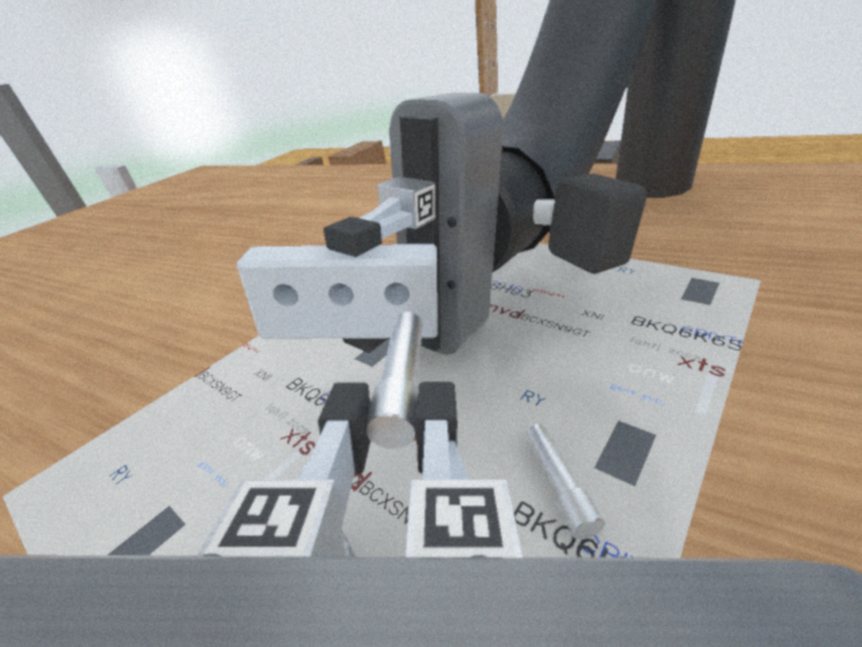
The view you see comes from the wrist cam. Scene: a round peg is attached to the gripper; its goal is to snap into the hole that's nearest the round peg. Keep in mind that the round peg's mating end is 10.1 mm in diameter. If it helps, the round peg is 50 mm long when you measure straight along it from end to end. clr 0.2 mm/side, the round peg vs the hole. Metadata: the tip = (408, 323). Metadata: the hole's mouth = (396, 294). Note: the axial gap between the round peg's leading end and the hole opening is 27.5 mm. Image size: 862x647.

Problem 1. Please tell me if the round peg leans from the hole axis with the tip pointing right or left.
right
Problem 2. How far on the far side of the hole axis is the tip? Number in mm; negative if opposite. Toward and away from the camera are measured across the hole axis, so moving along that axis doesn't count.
-4.4
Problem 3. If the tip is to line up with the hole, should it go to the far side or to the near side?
far side
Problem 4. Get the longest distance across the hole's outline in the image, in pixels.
26 px
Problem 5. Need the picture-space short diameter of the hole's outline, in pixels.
22 px
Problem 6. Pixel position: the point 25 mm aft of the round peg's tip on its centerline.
(401, 368)
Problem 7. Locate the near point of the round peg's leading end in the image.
(410, 312)
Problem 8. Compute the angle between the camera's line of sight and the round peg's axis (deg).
33°
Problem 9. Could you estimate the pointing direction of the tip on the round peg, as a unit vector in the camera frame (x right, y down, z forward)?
[0.05, -0.58, 0.81]
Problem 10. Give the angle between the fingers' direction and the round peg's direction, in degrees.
10°
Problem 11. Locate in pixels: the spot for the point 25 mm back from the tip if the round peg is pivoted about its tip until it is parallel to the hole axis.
(403, 368)
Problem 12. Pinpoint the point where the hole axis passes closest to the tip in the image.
(390, 331)
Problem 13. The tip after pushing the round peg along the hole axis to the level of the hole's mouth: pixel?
(412, 286)
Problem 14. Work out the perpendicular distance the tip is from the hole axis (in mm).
7.3 mm
